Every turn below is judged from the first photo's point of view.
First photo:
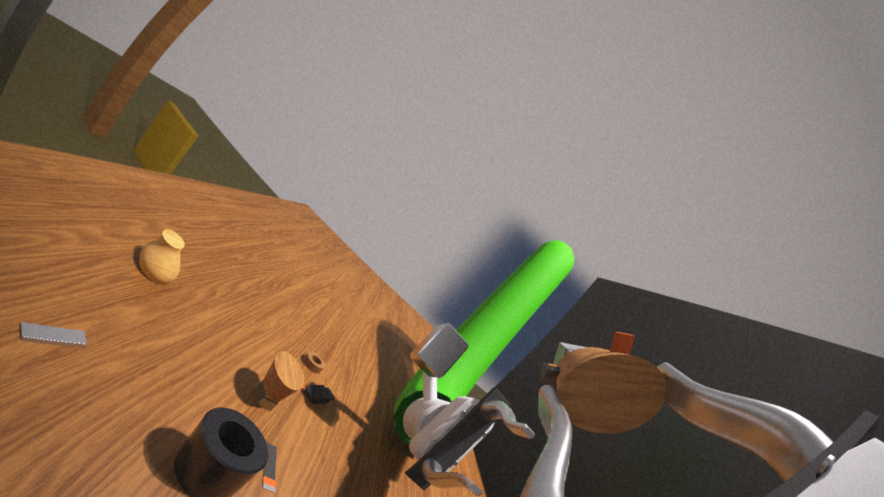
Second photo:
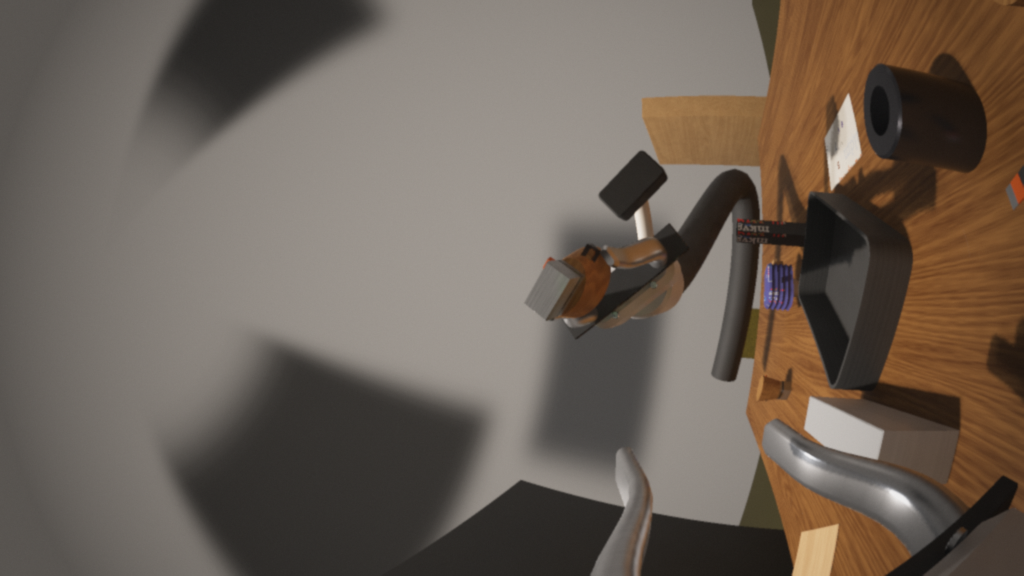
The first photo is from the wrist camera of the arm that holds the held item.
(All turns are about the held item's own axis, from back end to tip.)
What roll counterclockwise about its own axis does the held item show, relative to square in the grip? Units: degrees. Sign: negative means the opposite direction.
-17.7

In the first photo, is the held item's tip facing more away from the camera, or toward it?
Away
